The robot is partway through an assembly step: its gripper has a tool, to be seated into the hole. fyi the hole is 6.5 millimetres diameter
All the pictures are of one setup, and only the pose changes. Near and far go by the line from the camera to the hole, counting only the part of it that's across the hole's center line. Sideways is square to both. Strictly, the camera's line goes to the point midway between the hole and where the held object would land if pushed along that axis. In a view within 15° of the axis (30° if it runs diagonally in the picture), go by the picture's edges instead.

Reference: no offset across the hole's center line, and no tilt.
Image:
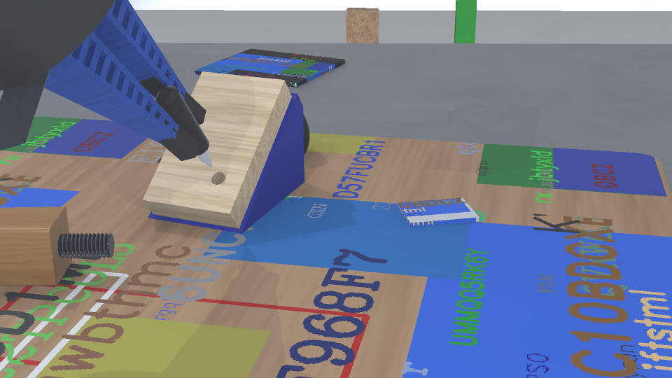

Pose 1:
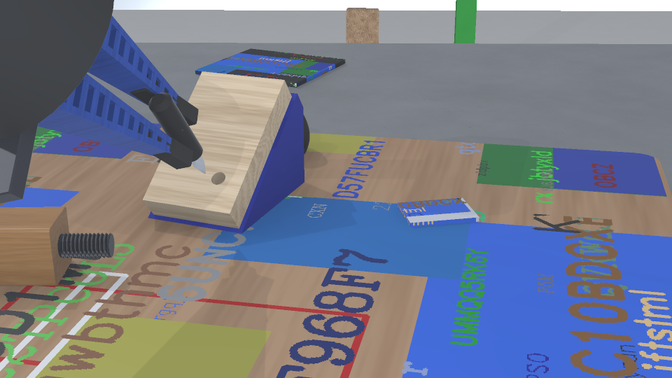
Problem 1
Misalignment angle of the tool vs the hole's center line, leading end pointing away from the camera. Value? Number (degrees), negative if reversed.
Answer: 0
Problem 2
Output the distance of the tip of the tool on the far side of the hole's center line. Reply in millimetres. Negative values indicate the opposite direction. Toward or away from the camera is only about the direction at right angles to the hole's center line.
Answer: -2.1
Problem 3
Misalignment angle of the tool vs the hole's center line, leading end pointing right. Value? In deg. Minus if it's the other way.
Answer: 0
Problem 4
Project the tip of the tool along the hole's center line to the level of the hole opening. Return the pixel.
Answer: (213, 185)
